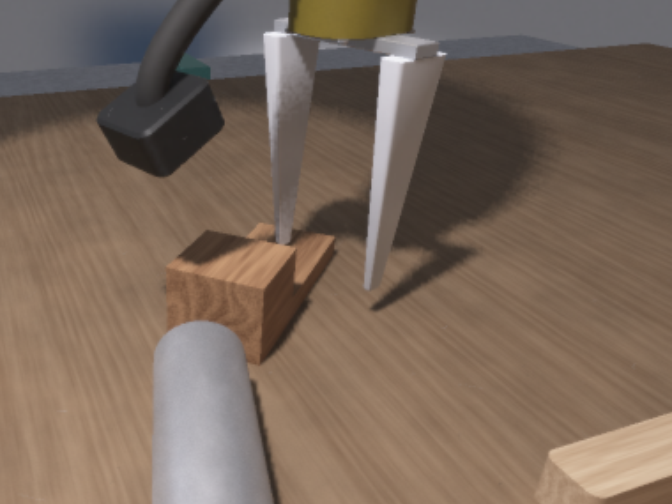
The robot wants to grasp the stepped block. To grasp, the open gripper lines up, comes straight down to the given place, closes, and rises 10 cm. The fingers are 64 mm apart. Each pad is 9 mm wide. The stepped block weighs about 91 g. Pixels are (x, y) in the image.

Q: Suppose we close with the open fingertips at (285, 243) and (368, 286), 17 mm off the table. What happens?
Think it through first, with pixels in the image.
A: Way in: clear.
Between the pads: nothing. They close 4 mm short of it.
Answer: The fingers miss it, and close on air.
